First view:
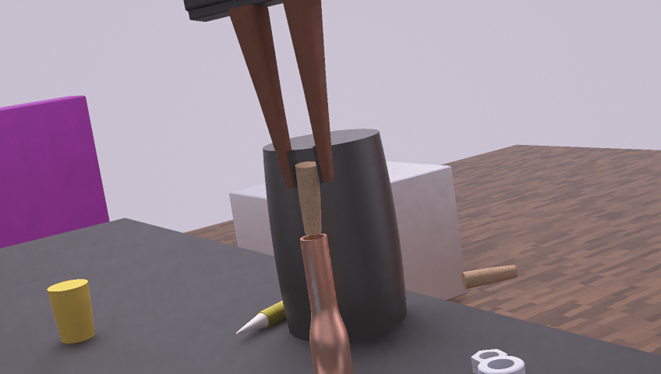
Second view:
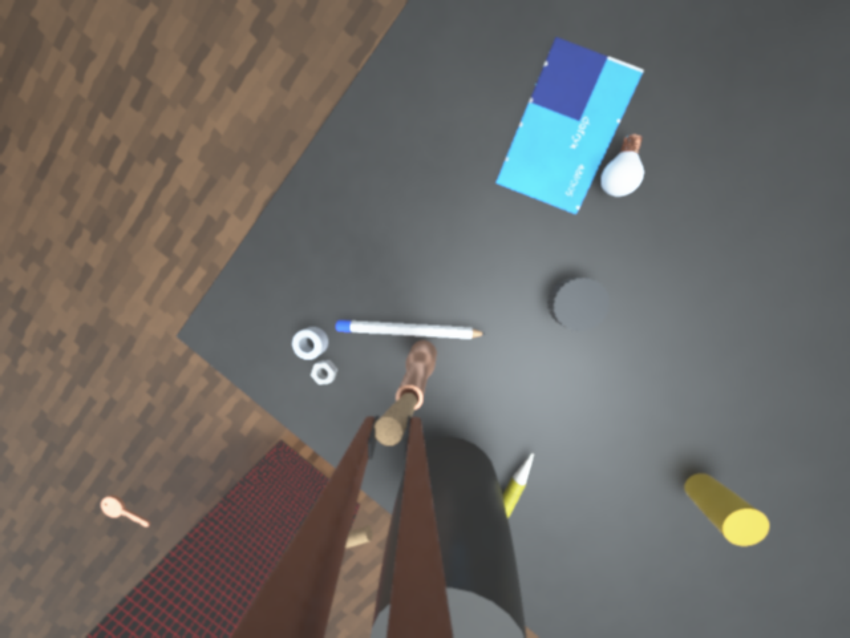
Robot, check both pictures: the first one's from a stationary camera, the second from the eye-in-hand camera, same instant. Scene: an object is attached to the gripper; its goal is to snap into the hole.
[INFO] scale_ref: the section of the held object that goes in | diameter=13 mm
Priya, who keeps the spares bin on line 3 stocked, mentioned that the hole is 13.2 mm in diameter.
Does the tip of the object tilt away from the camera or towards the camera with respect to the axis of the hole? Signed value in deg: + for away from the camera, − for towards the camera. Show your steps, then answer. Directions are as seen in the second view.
Tip at [408, 401]
30 mm back along its center line: [395, 420]
If it were straight, that would be at [400, 426]
The difference has a component of 3.8 px towards the camera
At about 1.77 px/mm, that's 3.8 / 1.77 = 2.1 mm
Its tail end leans asin(2.1 / 30) = 4° that way, so its tip points away from the camera
=> 4

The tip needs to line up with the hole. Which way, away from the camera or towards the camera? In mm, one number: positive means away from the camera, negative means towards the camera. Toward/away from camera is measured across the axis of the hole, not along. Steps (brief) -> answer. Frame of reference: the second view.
The second view: tip at [408, 401], hole at [409, 397]
The first view: tip at [313, 232], hole at [313, 237]
Let g be the gap along the axis, d the offset away from the second view's camera, and s the offset to the right in the second view
s ≈ 0.3 mm
In the second view it looks 2.0 mm out along the axis: 0.43 g + 0.9 d = 2.0
In the first view it looks 2.8 mm out along the axis: 0.98 g + 0.18 d + 0.13 s = 2.8
Solving: g = 2.6 mm, d = 1.0 mm
=> -1.0

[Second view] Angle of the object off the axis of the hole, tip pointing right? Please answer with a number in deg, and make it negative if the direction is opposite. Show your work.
Tip at [408, 401]
30 mm back along its center line: [395, 420]
If it were straight, that would be at [400, 426]
The difference has a component of 6.6 px left
At about 1.94 px/mm, that's 6.6 / 1.94 = 3.4 mm
Its tail end leans asin(3.4 / 30) = 7° that way, so its tip points right
=> 7
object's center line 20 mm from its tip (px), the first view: [310, 201]
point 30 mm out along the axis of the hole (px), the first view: [306, 189]
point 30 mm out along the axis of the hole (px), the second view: [401, 422]
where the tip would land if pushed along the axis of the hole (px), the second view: [409, 399]
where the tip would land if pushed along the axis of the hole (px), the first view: [313, 236]
